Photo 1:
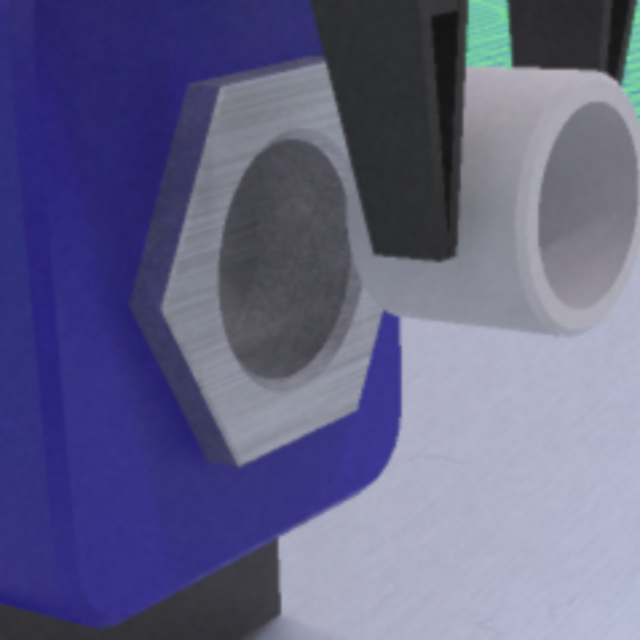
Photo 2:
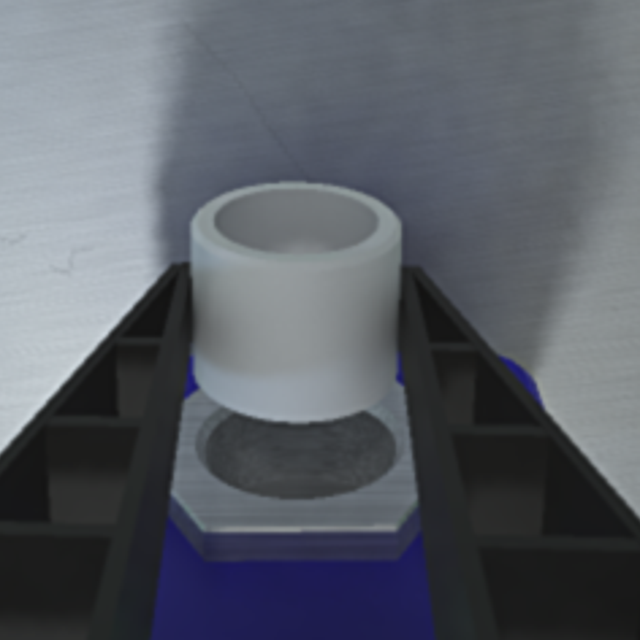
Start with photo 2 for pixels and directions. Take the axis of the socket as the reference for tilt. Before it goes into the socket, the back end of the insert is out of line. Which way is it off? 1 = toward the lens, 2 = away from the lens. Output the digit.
1
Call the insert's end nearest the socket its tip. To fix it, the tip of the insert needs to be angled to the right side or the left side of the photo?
It needs to be angled to the right side.
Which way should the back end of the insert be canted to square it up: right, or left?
It should be canted left.
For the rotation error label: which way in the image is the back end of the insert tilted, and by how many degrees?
Right, 2°
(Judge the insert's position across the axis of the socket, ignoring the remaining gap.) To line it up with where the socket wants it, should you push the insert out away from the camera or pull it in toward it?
Push out
